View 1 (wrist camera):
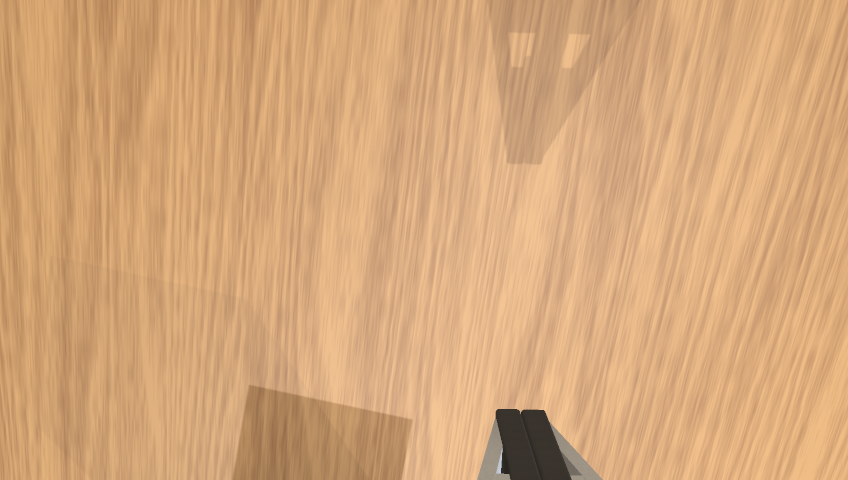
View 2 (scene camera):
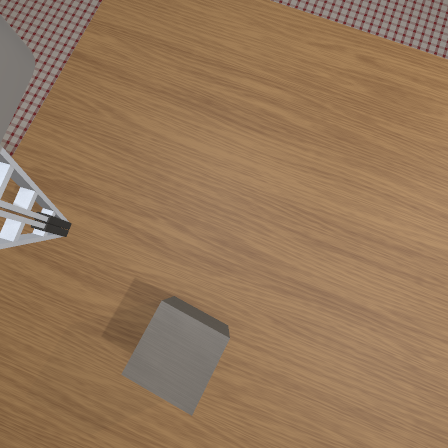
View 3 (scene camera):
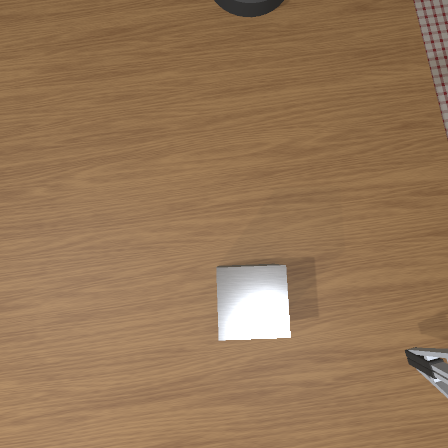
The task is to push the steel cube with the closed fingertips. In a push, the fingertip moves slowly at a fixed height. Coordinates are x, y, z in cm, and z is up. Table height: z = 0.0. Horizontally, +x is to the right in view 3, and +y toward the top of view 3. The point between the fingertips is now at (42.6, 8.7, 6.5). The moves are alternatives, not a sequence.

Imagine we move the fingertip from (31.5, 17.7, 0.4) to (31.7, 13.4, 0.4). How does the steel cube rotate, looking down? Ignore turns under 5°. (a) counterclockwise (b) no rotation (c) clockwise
b

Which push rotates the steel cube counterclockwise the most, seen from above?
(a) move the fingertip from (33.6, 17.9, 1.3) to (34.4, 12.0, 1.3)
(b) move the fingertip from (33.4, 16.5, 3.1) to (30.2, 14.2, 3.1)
(b)

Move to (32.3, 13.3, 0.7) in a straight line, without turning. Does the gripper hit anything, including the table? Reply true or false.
true

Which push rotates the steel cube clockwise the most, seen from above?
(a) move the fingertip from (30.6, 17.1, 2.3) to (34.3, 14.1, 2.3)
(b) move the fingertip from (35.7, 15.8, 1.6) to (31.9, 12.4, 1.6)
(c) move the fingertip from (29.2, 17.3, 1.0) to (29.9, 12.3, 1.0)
(a)

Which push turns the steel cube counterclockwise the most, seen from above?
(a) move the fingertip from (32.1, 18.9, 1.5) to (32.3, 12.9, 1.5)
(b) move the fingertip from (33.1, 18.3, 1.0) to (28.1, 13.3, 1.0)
(b)

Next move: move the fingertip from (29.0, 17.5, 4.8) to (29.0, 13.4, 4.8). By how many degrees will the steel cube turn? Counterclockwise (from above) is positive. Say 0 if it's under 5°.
21

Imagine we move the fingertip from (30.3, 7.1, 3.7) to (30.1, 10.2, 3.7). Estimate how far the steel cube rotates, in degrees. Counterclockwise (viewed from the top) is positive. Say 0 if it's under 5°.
-15

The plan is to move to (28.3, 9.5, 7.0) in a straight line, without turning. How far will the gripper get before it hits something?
All the way

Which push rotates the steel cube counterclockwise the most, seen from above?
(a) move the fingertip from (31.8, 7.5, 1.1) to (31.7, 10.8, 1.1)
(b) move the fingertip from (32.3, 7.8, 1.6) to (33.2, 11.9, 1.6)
(b)
